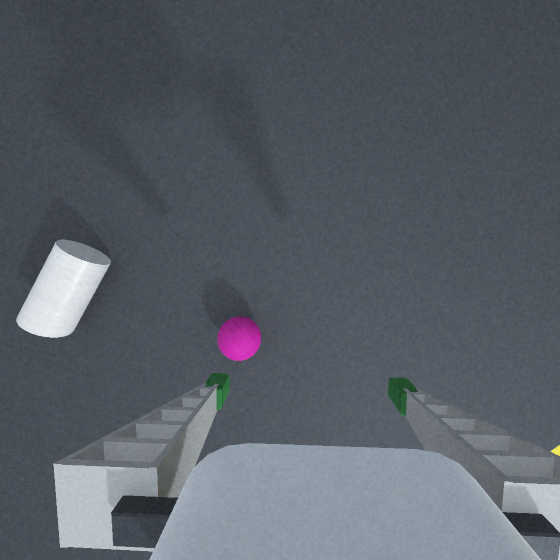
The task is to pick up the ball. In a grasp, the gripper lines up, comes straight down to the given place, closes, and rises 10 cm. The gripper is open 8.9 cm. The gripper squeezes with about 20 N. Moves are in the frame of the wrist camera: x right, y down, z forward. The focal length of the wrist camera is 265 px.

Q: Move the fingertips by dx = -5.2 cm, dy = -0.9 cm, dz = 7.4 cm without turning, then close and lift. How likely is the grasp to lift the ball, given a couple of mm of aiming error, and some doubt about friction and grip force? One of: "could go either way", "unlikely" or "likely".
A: likely

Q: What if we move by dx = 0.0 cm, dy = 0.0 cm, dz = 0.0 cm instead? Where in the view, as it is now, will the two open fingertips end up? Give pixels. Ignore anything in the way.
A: (230, 382) and (388, 386)

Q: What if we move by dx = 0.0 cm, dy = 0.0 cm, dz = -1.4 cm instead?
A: (224, 393) and (399, 398)
